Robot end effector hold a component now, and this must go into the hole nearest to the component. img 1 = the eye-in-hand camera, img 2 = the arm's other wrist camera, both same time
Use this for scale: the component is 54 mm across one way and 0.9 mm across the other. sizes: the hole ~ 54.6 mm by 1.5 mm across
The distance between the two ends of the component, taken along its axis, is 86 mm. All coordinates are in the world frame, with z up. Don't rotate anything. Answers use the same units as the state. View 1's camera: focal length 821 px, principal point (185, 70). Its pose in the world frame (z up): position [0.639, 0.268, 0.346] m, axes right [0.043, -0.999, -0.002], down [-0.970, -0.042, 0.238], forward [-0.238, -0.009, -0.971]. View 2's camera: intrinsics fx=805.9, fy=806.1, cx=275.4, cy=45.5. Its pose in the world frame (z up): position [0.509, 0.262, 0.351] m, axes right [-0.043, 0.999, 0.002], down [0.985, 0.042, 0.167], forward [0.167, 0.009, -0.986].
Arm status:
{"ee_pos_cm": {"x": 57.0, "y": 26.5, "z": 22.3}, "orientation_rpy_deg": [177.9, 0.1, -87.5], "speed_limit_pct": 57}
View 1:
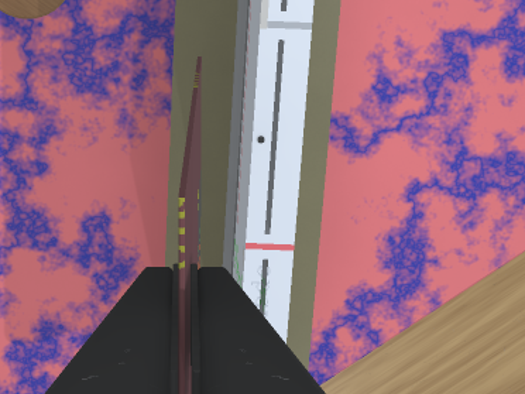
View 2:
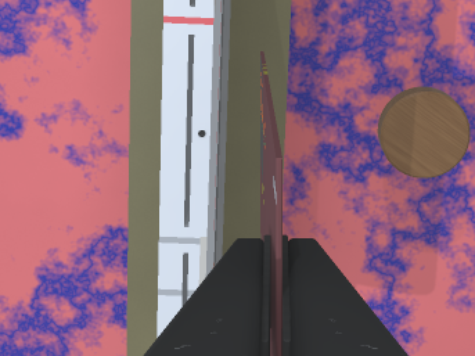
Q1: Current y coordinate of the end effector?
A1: 26.5
